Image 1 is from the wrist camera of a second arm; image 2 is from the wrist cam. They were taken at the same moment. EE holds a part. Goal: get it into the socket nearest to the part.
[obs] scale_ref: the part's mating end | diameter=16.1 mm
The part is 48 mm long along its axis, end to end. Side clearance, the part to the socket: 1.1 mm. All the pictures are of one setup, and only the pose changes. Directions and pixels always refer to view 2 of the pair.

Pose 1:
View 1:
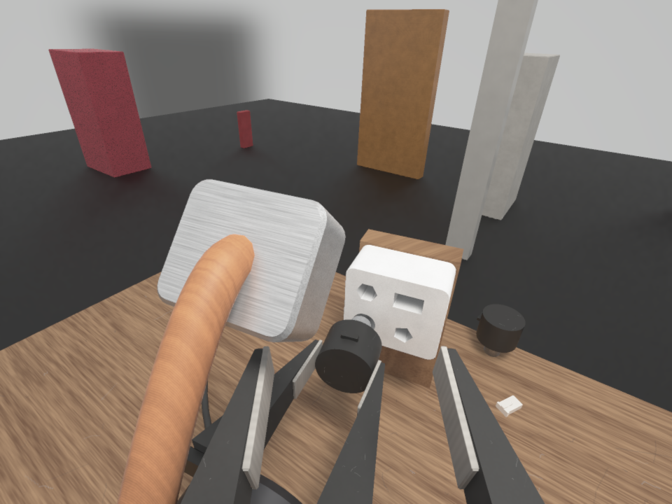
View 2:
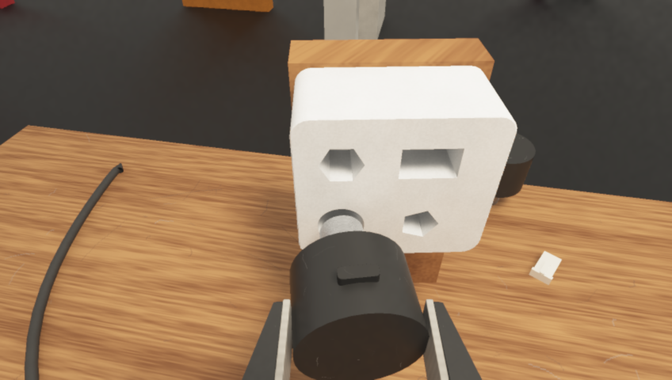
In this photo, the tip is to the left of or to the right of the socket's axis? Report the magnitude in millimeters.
Left, 0.1 mm
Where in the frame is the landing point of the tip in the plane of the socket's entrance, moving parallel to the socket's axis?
(340, 216)
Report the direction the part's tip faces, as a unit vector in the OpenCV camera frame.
[-0.12, -0.66, 0.74]

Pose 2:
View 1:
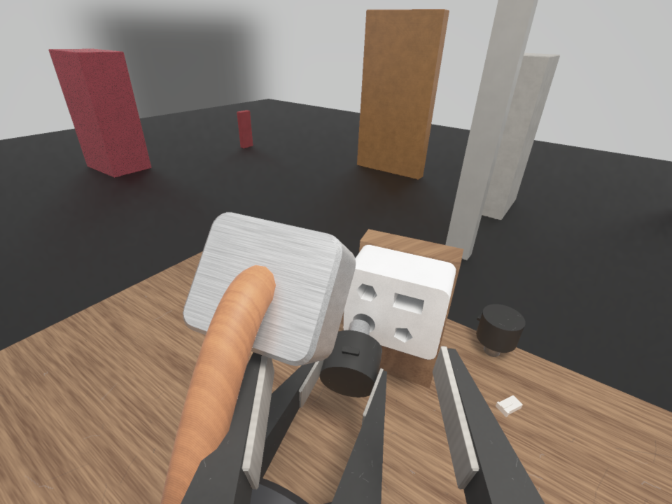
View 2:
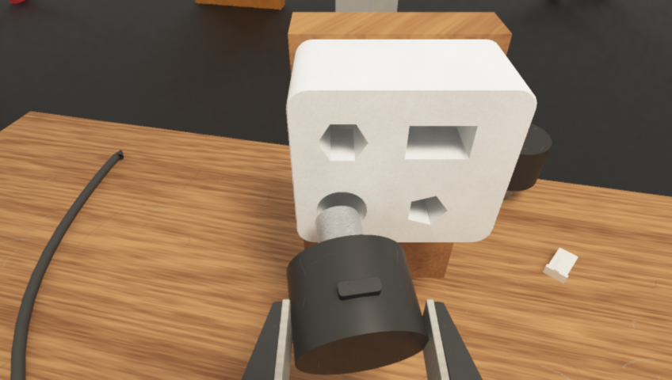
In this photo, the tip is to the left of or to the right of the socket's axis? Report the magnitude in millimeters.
Left, 1.7 mm
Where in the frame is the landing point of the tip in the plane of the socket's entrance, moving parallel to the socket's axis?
(337, 210)
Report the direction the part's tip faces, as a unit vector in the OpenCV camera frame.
[-0.15, -0.79, 0.59]
